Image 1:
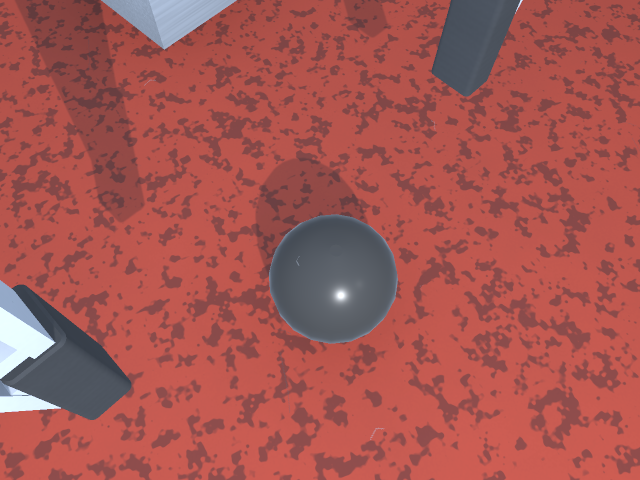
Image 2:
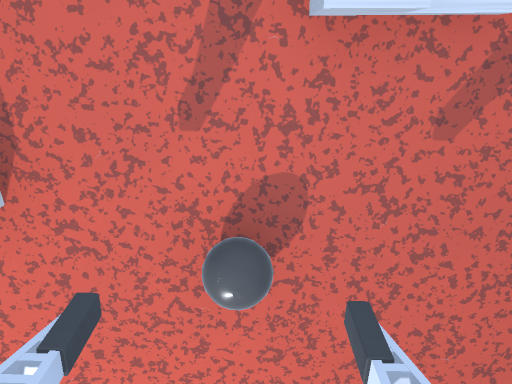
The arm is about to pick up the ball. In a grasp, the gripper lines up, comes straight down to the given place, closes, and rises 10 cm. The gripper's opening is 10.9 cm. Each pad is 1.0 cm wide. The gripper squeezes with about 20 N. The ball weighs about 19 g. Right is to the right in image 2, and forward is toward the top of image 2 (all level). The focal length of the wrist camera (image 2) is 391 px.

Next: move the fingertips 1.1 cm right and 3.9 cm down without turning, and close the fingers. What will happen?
It's held firmly, and lifts cleanly.
